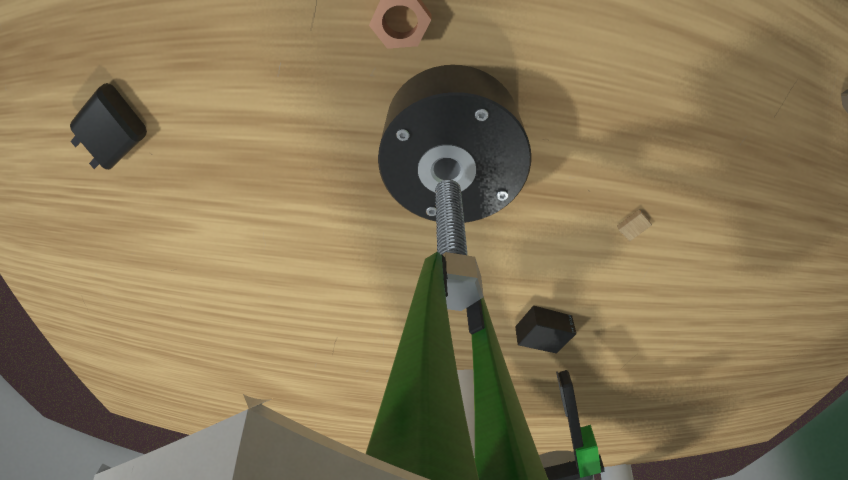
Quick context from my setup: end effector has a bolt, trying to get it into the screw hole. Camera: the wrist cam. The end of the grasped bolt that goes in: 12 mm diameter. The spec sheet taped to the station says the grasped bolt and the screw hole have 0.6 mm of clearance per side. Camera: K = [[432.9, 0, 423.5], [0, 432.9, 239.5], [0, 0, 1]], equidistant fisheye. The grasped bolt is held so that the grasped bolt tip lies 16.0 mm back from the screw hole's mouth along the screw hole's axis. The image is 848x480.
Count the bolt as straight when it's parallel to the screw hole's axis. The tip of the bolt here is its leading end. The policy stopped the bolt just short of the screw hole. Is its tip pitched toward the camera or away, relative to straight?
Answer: Its tip is pitched toward the camera.
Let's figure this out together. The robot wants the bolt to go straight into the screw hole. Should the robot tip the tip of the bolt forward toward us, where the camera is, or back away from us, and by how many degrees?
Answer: Back away from us, 2 degrees.
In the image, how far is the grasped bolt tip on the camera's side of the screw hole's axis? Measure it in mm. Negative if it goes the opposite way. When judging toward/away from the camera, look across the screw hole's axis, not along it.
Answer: 0
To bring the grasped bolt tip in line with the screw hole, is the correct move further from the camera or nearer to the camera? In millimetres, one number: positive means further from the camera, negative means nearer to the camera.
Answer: 0
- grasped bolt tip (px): [447, 189]
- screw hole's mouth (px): [447, 170]
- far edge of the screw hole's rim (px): [447, 182]
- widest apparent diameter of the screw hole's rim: 27 px
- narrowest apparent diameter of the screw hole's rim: 23 px
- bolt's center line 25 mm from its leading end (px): [450, 225]
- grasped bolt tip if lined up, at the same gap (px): [447, 189]
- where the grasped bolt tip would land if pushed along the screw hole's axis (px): [447, 170]
